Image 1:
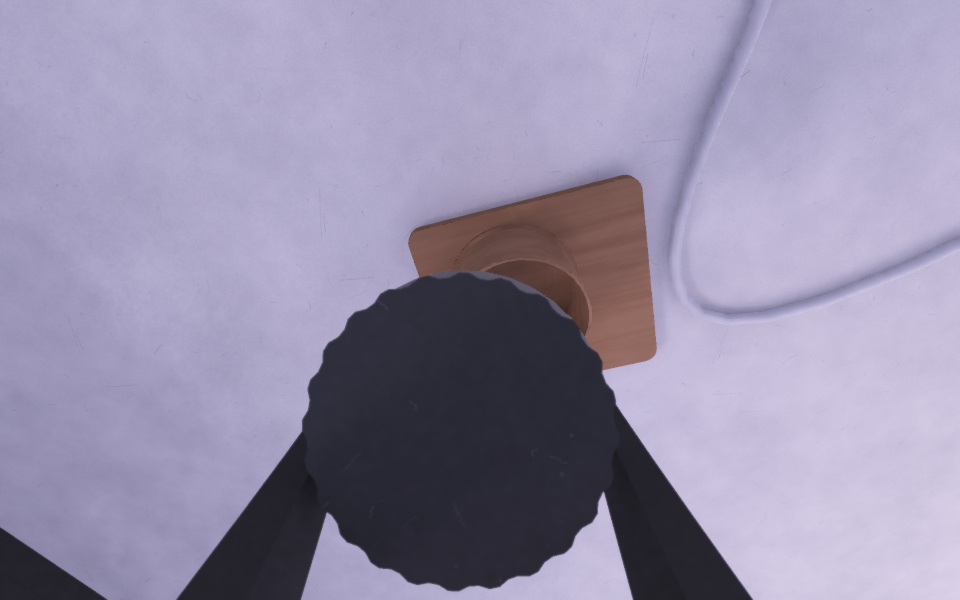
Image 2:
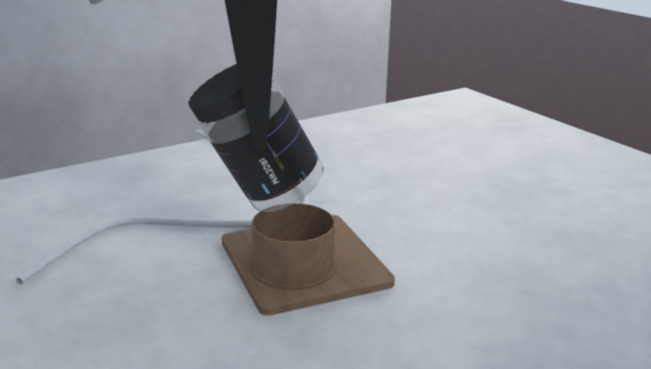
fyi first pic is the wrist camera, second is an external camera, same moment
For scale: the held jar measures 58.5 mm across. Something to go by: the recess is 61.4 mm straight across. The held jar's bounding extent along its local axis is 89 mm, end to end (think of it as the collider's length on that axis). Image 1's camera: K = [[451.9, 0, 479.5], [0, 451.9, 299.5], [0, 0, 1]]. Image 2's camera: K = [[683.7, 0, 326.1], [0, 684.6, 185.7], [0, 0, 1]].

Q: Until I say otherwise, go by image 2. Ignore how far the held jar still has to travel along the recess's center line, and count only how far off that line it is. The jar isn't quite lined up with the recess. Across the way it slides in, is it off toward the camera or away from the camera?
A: toward
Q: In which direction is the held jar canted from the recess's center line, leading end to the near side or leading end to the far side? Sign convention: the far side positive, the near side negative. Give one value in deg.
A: +6
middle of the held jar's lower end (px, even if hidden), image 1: (478, 364)
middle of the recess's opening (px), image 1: (521, 322)
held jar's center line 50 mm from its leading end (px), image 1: (470, 389)
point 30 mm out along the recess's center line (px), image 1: (528, 361)
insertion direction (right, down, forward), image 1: [-0.01, -0.46, 0.89]
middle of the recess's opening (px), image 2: (293, 221)
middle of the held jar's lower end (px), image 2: (288, 186)
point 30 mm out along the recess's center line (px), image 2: (293, 185)
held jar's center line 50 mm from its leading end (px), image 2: (253, 130)
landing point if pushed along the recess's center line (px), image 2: (288, 234)
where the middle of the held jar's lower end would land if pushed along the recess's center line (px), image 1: (477, 312)
